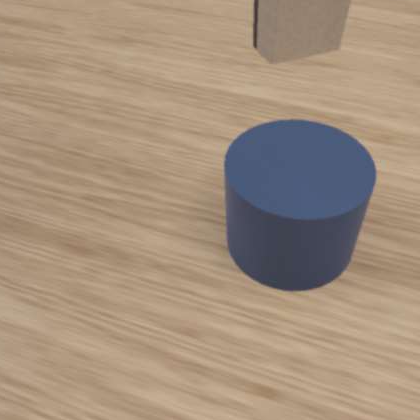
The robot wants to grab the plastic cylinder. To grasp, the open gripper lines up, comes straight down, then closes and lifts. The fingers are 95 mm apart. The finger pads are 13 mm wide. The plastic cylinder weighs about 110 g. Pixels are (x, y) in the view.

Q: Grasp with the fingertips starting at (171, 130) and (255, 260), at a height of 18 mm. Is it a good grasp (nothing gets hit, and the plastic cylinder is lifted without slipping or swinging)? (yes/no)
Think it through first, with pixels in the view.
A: Way in: a finger hits the plastic cylinder at (265, 211).
Answer: no
